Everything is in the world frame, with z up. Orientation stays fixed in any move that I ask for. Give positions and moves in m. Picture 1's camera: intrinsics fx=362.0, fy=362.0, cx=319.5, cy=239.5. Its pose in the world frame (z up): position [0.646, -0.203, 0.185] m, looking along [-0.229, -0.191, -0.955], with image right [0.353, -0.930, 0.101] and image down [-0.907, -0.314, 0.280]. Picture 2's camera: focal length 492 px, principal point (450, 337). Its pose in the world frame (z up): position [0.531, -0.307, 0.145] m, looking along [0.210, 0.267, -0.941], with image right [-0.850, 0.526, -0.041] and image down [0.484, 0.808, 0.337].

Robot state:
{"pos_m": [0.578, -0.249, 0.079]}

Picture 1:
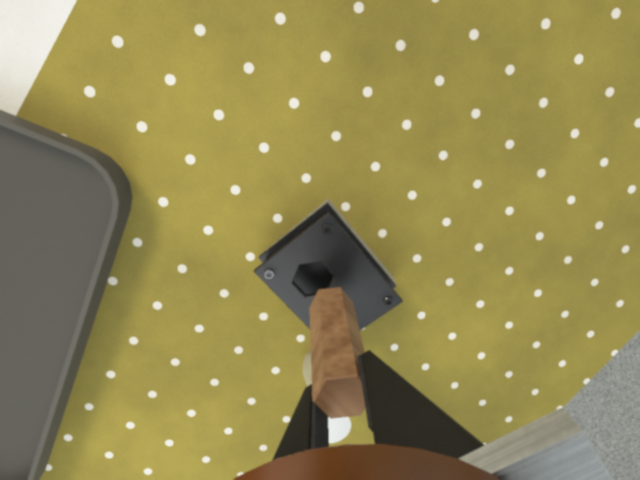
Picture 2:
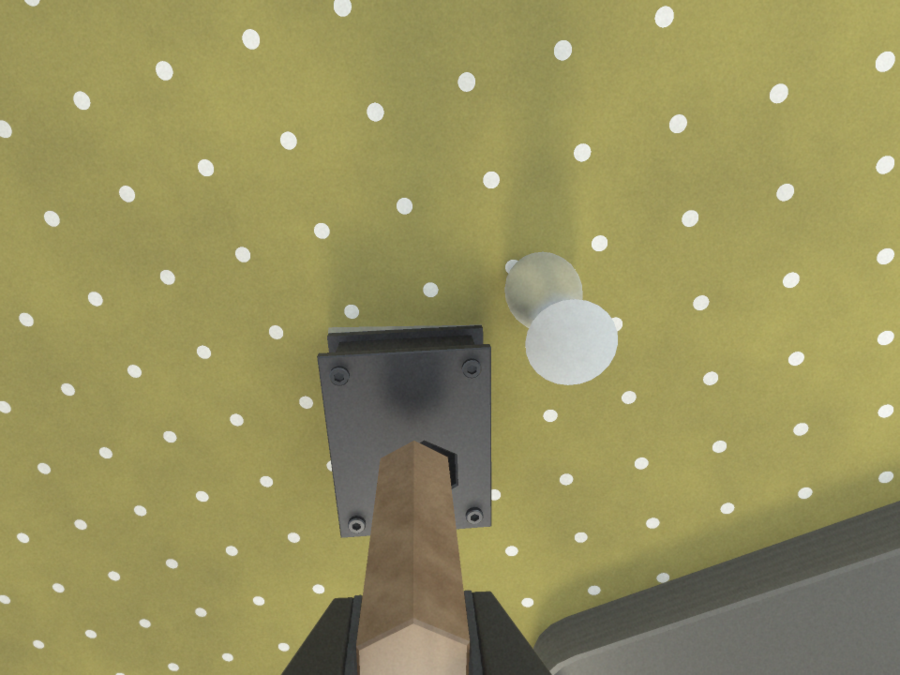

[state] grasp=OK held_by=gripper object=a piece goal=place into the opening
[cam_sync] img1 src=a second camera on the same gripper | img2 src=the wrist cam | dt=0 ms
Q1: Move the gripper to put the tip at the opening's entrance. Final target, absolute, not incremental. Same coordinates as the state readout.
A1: [0.581, -0.240, 0.065]
